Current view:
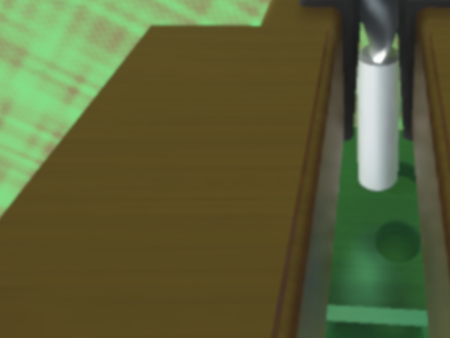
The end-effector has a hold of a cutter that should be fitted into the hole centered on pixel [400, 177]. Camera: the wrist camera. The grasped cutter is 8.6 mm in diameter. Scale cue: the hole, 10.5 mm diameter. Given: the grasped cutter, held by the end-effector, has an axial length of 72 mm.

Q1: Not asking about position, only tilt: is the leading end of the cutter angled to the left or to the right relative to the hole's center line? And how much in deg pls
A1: Right, 3°
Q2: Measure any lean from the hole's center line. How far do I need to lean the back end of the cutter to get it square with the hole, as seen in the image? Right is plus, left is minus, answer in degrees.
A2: 3°
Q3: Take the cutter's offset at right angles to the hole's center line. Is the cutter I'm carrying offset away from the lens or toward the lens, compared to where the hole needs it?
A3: It's offset toward the lens.
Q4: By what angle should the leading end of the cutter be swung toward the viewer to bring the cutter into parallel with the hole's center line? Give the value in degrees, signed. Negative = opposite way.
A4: -9
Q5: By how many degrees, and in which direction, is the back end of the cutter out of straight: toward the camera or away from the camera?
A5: 9°, away from the camera
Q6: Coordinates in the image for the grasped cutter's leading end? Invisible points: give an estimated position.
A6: (377, 179)
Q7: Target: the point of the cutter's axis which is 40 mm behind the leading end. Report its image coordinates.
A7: (379, 17)
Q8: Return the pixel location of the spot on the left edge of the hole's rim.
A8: (379, 175)
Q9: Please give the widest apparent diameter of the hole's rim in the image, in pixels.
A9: 42 px
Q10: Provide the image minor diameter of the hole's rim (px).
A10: 34 px
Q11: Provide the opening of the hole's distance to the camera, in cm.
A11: 14.9 cm
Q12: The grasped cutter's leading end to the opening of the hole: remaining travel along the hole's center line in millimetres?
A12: 12 mm
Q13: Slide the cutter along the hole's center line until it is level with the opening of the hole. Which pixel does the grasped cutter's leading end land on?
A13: (375, 212)
